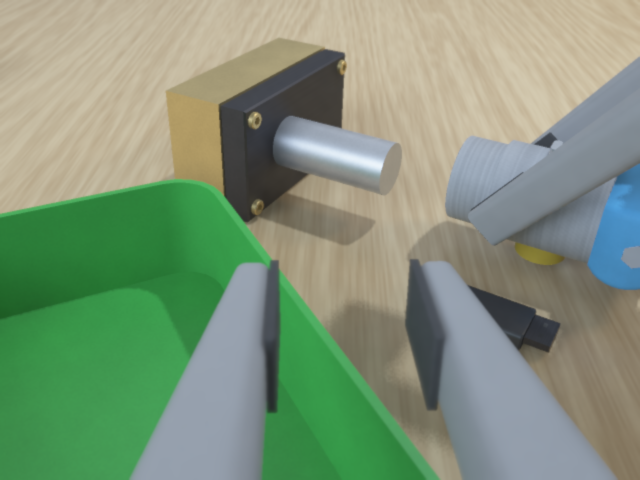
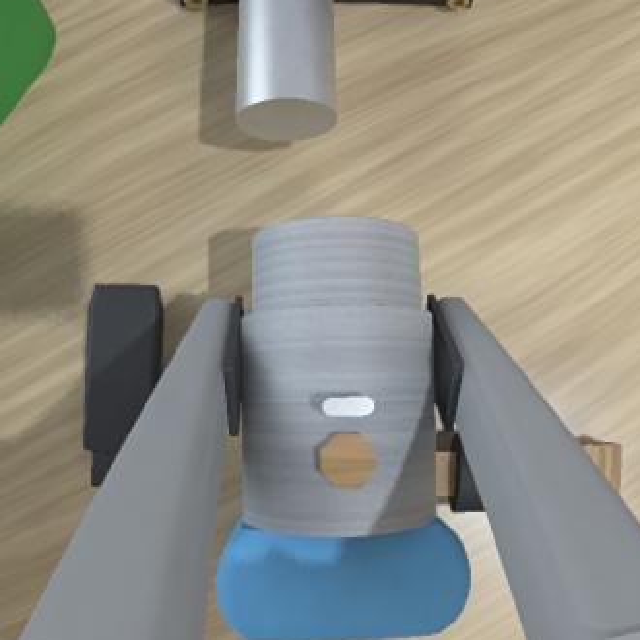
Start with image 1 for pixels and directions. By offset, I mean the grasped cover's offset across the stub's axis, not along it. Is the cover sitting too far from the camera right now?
Yes
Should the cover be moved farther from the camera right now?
No
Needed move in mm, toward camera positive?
8.7 mm
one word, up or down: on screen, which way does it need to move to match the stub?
down
